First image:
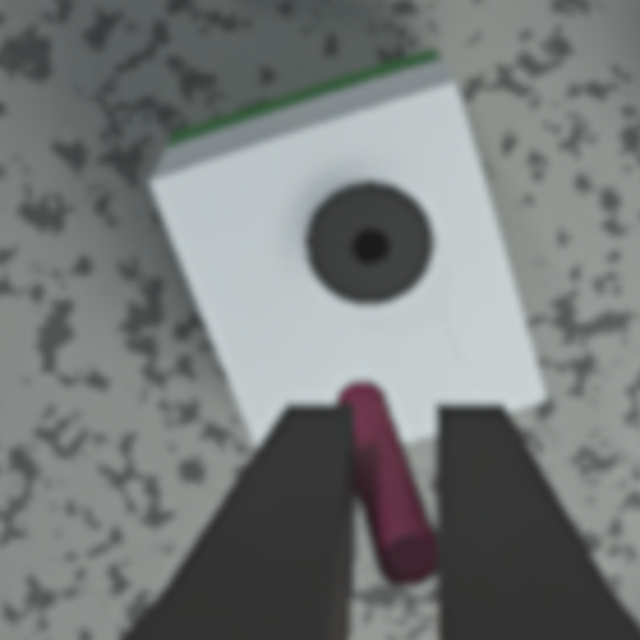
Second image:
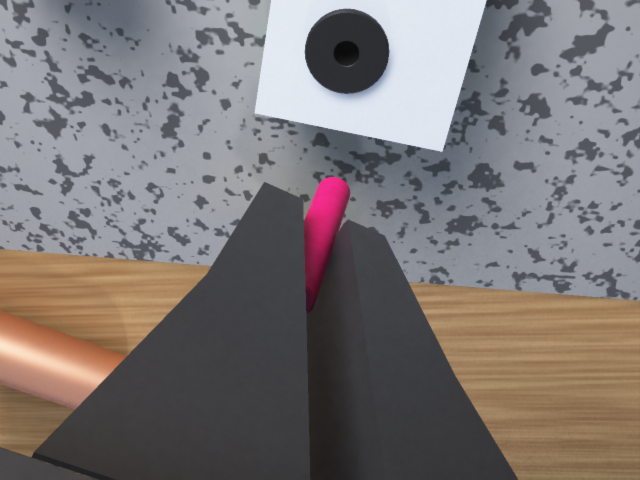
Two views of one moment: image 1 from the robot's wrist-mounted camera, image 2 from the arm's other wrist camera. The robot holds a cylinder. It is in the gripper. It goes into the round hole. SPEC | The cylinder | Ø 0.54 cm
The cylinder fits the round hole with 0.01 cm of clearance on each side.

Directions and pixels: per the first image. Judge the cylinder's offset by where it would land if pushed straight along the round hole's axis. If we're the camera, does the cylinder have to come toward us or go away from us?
away from us
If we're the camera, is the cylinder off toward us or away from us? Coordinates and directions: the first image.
toward us
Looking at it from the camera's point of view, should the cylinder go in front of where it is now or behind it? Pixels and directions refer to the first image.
behind
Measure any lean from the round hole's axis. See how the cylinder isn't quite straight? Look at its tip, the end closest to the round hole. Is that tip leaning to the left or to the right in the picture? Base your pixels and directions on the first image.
Left
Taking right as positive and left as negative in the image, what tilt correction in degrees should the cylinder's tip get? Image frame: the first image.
5°
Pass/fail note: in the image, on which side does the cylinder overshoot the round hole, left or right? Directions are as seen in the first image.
Left
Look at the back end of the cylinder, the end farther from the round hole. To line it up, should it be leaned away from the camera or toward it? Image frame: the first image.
Away
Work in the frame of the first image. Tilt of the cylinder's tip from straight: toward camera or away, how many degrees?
Away, 2°
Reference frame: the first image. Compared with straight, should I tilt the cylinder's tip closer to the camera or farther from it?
Closer to the camera.
